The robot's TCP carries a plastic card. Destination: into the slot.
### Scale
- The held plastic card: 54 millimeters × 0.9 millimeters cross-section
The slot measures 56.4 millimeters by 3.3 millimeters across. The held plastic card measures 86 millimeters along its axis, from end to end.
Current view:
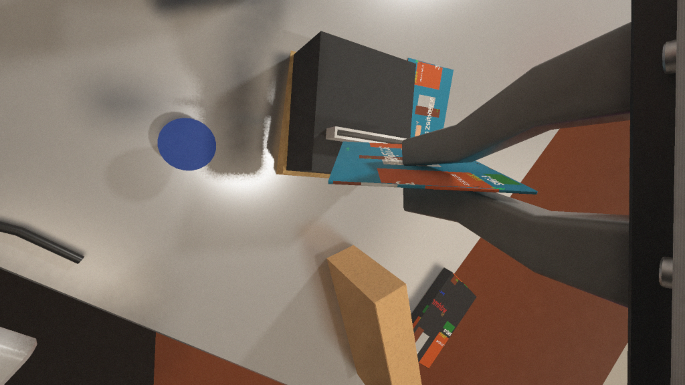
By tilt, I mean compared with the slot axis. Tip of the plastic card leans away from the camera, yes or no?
Yes
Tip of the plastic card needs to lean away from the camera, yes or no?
No
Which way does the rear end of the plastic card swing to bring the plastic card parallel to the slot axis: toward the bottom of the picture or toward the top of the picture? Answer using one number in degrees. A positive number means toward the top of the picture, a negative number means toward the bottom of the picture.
7.4
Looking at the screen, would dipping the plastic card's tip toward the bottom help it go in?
Yes
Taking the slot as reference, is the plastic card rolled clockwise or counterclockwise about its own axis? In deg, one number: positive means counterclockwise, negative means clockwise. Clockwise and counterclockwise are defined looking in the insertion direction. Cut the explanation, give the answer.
5.4
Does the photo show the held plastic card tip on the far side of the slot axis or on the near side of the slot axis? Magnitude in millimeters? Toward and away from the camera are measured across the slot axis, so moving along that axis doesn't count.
7.0 mm to the near side
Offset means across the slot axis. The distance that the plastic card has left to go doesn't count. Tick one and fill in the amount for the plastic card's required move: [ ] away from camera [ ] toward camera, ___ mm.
Away from camera, 7.0 mm
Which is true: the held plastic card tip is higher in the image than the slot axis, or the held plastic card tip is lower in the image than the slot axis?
Lower
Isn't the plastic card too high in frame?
No
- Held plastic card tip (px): [394, 144]
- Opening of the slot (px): [378, 138]
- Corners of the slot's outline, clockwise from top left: [337, 129], [413, 142], [412, 147], [337, 135]
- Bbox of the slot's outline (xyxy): [337, 129, 413, 147]
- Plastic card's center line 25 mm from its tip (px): [400, 151]
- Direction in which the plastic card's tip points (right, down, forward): [0.05, -0.28, 0.96]
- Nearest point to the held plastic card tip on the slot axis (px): [403, 135]
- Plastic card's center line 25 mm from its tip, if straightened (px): [429, 140]
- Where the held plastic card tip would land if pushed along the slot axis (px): [369, 147]
